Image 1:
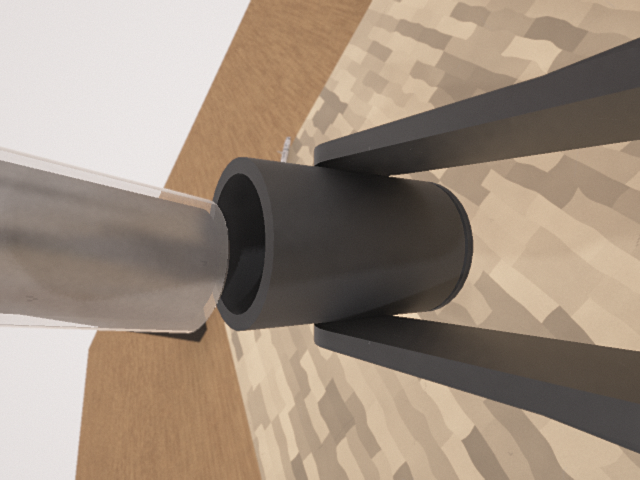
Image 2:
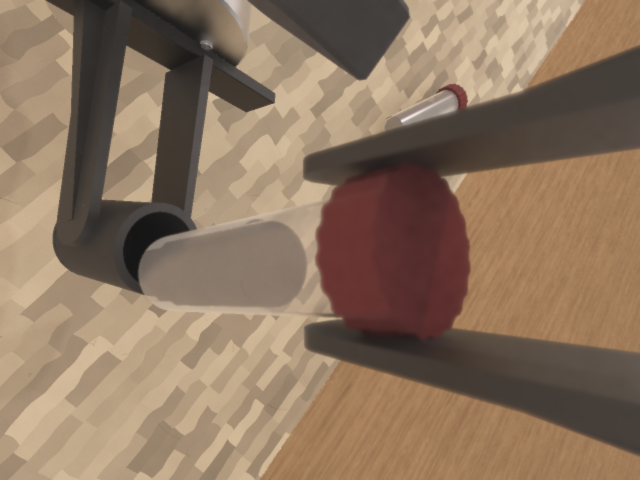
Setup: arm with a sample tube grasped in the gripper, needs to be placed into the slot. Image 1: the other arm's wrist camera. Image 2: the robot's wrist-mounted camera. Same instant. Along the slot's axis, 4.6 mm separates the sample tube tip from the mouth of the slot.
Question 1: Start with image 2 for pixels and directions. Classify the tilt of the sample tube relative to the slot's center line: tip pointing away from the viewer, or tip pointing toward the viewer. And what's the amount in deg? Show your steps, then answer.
Tip at x=175, y=273
50 mm back along its center line: x=267, y=264
If it were straight, that would be at x=285, y=298
The difference has a component of 21.6 px toward the viewer
At about 2.72 px/mm, that's 21.6 / 2.72 = 7.9 mm
Its tail end leans asin(7.9 / 50) = 9° that way, so its tip points away from the viewer
Answer: 9 degrees away
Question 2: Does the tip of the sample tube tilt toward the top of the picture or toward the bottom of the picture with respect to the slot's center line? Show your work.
Tip at x=175, y=273
50 mm back along its center line: x=267, y=264
If it were straight, that would be at x=285, y=298
The difference has a component of 29.6 px toward the top of the picture
At about 3.95 px/mm, that's 29.6 / 3.95 = 7.5 mm
Its tail end leans asin(7.5 / 50) = 9° that way, so its tip points toward the bottom of the picture
Answer: Down
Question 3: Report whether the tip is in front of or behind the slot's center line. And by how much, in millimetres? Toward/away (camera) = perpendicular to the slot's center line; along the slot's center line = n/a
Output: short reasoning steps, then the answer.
Image 2: tip at x=175, y=273, slot at x=160, y=249
Image 1: tip at x=198, y=265, slot at x=235, y=243
Let g be the gap along the axis, d the offset away from image 2's camera, and s the offset downward in image 2
s ≈ 6.6 mm
In image 2 it looks 5.9 mm out along the axis: 0.52 g + 0.85 d - 0.03 s = 5.9
In image 1 it looks 6.7 mm out along the axis: 0.93 g + 0.01 d + 0.37 s = 6.7
Solving: g = 4.5 mm, d = 4.4 mm
Answer: 4.4 mm behind
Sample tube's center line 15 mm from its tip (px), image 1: x=112, y=253
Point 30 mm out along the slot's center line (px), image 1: x=32, y=241
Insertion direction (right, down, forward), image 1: [0.83, 0.01, 0.56]
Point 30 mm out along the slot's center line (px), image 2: x=218, y=260
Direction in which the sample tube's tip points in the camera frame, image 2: [-0.71, 0.09, 0.70]
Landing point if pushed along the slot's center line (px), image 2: x=167, y=271
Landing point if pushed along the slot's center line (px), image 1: x=221, y=265
